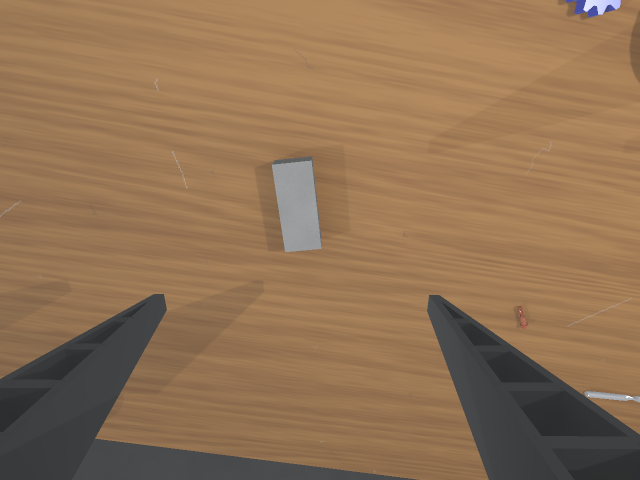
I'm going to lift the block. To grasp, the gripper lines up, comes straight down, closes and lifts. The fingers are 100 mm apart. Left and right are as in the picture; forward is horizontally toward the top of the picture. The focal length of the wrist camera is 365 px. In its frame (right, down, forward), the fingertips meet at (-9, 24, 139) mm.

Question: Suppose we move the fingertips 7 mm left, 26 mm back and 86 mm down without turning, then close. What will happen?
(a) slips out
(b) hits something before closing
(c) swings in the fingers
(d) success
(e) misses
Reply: e
